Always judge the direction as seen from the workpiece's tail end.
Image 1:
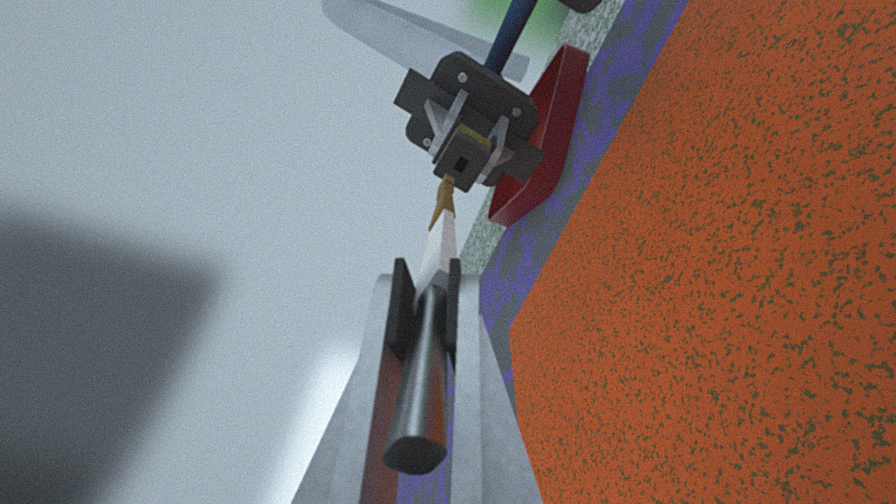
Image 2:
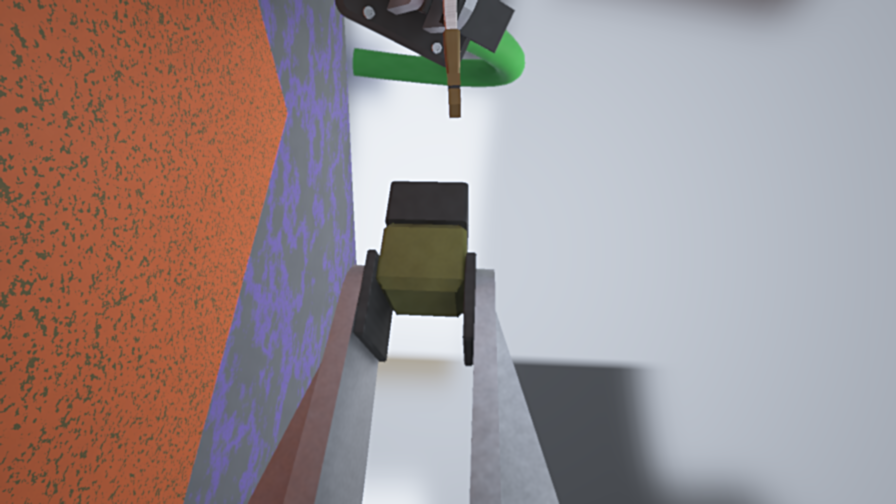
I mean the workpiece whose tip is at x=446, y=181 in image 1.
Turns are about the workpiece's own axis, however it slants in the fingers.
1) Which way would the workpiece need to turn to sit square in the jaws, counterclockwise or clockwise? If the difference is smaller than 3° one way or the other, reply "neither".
Counterclockwise

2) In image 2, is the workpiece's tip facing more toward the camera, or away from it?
Toward
